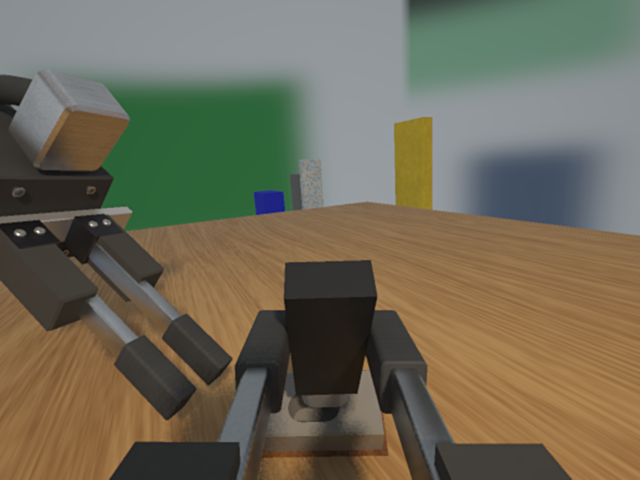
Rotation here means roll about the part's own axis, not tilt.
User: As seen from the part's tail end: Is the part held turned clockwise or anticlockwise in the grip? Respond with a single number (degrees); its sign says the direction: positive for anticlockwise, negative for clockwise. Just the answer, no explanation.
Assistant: 2
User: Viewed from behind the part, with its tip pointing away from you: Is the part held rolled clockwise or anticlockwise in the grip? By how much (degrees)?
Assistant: 2° anticlockwise
